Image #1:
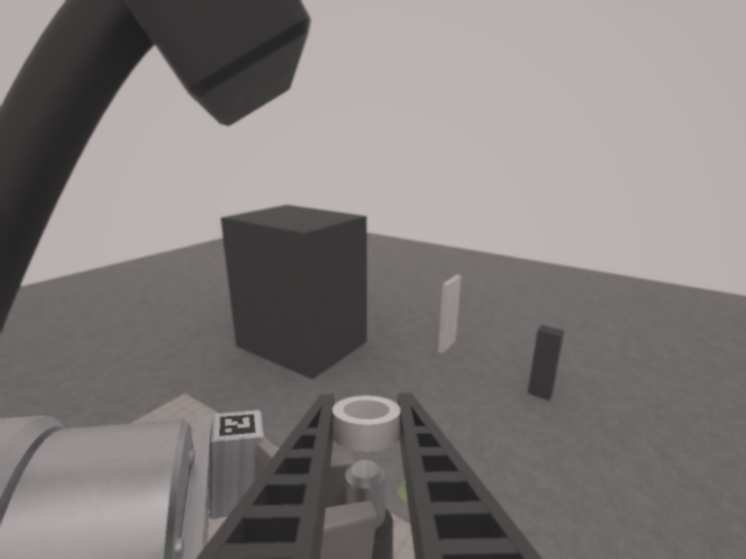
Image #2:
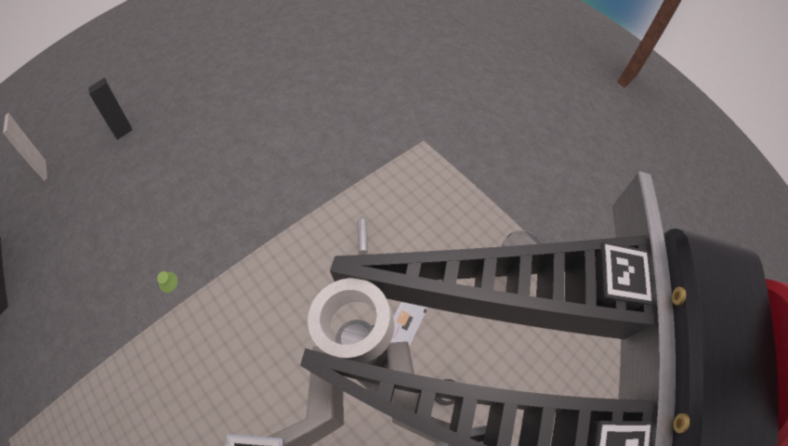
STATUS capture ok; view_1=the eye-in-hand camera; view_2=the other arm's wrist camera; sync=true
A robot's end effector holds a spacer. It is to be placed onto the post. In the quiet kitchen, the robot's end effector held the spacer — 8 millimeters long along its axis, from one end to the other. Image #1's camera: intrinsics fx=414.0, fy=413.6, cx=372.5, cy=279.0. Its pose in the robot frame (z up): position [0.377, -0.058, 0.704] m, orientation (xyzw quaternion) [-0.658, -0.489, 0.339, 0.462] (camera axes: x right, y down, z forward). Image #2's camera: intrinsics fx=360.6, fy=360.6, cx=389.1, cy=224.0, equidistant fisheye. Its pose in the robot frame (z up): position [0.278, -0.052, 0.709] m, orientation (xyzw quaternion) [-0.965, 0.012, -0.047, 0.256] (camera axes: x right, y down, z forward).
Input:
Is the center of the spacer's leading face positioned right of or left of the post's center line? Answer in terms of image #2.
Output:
Right

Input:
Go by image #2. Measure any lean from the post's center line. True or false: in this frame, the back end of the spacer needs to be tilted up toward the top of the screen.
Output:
False

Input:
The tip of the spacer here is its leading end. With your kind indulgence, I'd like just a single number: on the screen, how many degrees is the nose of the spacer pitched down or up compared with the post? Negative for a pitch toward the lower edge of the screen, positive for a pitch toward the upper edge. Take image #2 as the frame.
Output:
-3°

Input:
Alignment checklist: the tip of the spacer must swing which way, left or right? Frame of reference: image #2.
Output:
left

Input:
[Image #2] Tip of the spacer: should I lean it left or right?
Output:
Left.
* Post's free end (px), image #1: (365, 468)
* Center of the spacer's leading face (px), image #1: (366, 435)
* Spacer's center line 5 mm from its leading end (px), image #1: (366, 419)
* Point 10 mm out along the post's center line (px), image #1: (364, 441)
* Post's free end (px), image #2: (355, 338)
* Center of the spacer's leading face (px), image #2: (355, 326)
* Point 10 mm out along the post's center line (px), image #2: (350, 330)
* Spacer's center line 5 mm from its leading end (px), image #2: (351, 320)
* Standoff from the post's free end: 0.013 m
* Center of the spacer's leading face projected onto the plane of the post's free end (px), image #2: (361, 338)
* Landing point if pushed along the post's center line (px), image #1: (366, 472)
